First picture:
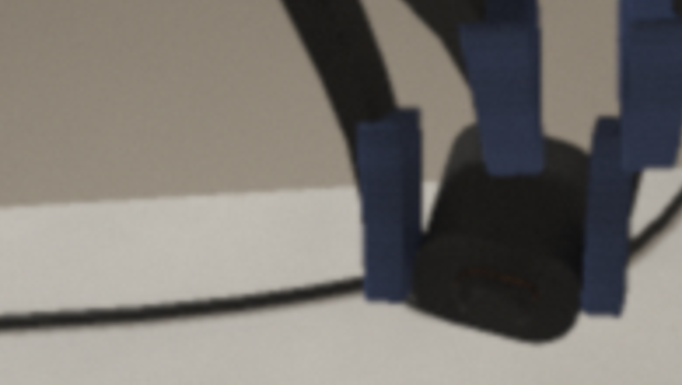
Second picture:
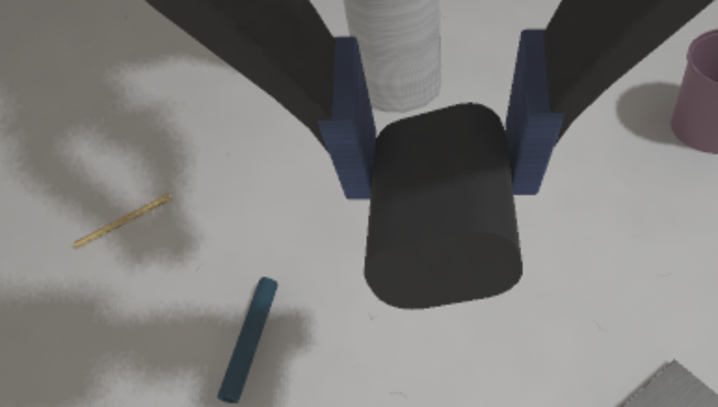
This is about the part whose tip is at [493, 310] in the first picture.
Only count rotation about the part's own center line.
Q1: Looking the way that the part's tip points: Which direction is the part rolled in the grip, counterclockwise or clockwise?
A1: counterclockwise
